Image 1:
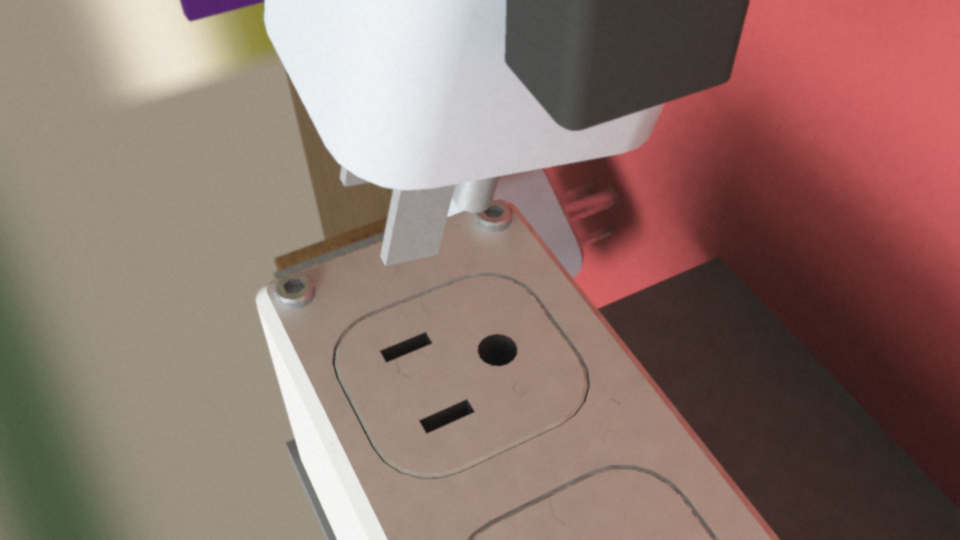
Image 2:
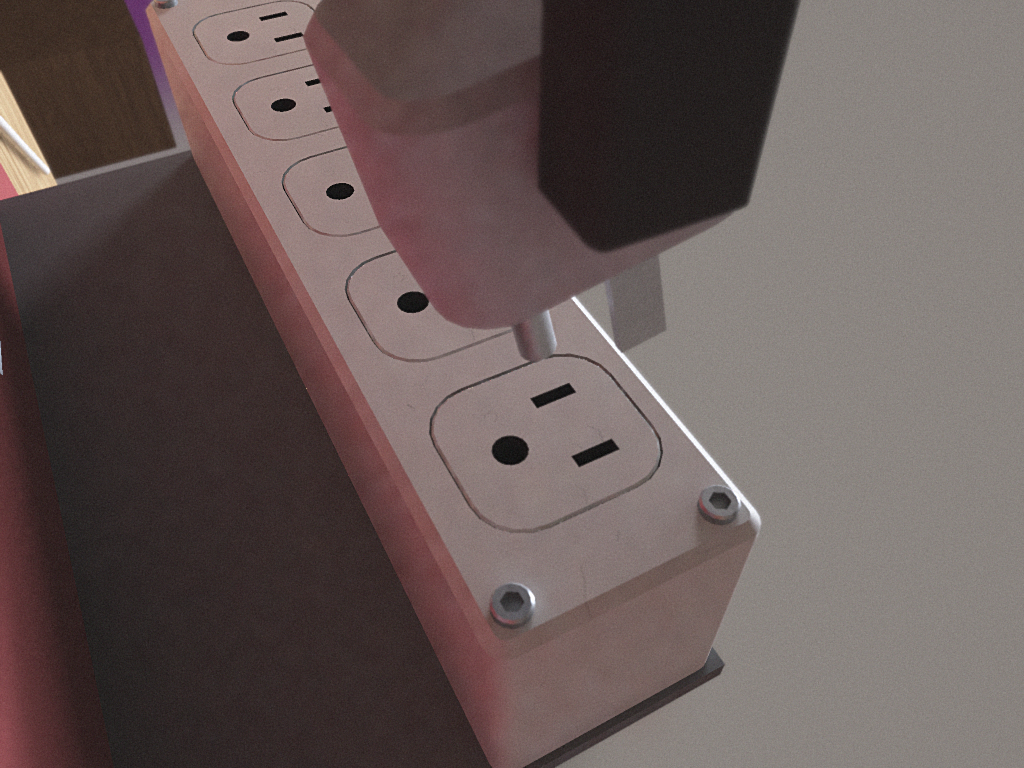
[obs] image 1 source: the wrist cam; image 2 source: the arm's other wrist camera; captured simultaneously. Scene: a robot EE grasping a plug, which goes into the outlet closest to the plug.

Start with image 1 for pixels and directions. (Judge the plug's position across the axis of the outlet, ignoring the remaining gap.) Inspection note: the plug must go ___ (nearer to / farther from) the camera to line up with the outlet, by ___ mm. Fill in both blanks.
Nearer to, 3.9 mm
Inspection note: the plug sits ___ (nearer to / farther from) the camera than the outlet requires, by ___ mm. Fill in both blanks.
Farther from, 3.9 mm
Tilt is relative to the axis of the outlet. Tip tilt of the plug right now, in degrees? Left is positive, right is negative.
+12°
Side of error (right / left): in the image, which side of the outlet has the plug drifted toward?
Left
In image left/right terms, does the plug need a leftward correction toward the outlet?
No
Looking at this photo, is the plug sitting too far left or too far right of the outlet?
It's sitting too far left.
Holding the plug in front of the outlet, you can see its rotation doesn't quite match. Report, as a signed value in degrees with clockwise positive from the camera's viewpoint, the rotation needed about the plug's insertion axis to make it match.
-2 degrees
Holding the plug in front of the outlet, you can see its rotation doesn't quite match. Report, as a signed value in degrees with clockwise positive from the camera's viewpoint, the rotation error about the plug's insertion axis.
+2 degrees
